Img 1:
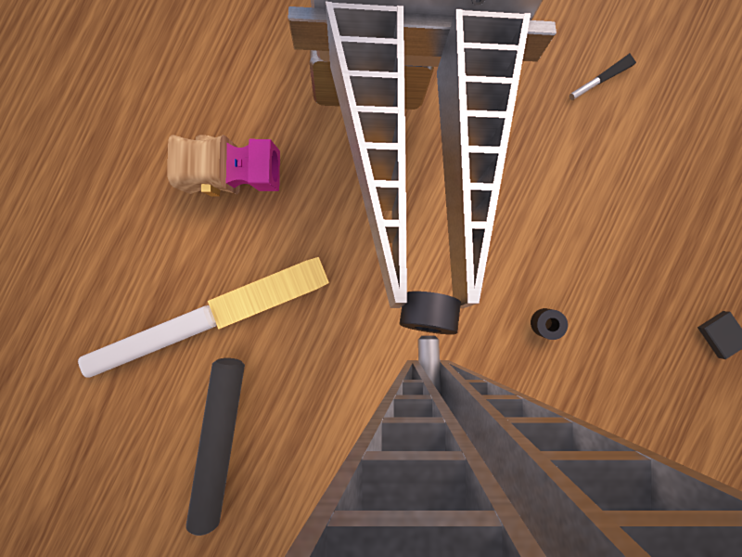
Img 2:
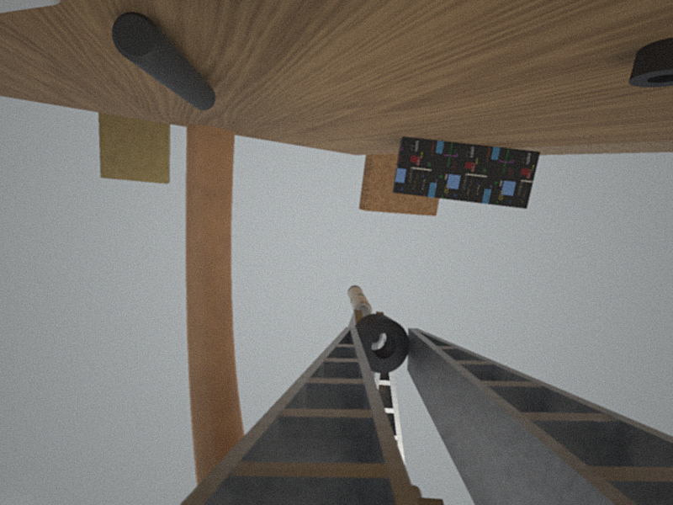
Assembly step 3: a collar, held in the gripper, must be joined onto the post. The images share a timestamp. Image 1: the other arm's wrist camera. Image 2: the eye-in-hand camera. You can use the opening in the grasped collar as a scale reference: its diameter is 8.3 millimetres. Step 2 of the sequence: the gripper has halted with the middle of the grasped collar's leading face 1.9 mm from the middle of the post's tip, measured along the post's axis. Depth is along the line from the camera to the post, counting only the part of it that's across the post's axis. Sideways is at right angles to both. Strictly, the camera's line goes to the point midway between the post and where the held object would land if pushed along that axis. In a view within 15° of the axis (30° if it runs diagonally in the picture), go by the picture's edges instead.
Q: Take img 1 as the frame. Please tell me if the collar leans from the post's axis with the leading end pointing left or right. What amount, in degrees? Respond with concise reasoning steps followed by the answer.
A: Leading end at [427, 329]
10 mm back along its center line: [431, 297]
If it were straight, that would be at [426, 297]
The difference has a component of 5.2 px right
At about 3.22 px/mm, that's 5.2 / 3.22 = 1.6 mm
Its back end leans asin(1.6 / 10) = 9° that way, so its leading end points left
Answer: 9 deg left
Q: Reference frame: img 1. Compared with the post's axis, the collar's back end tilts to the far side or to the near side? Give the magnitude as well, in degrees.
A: 4 deg to the far side
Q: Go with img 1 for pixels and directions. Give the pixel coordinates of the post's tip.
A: [428, 335]
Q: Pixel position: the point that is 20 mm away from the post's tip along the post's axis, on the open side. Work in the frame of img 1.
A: [426, 271]
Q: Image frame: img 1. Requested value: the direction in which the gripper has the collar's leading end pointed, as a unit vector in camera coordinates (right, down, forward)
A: [-0.17, 0.95, -0.26]
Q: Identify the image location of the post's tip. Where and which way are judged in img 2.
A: [374, 337]
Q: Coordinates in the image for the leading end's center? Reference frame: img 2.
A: [375, 338]
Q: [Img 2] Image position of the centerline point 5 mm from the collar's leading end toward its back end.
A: [379, 342]
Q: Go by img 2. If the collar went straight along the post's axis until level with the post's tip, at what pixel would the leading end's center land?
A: [374, 336]
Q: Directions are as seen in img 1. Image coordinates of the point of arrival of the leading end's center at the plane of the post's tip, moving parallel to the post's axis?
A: [428, 335]
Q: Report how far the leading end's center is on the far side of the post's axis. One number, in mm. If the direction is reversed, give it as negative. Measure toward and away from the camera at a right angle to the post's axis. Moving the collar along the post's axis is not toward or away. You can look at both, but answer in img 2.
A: -0.4
